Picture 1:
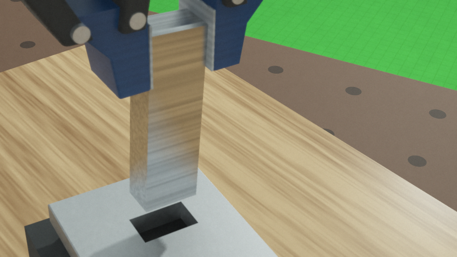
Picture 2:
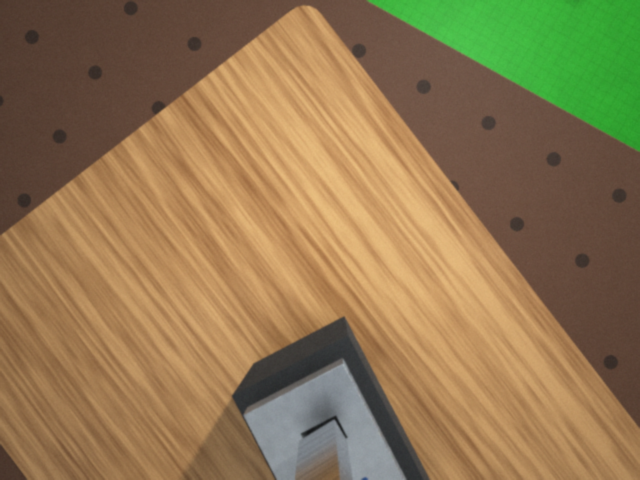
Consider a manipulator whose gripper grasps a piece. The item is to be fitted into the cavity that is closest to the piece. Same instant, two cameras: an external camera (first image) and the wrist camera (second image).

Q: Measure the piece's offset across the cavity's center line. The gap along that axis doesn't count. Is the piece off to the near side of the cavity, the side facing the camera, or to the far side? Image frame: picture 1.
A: far
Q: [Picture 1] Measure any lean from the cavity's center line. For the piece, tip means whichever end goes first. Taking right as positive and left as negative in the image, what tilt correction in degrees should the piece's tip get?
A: 2°
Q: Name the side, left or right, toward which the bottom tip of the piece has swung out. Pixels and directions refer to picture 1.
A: left
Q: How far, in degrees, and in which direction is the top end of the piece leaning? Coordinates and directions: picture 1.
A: 2° to the right
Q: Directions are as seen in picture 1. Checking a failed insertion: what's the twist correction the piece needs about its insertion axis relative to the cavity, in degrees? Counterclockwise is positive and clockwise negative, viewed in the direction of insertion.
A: -3°
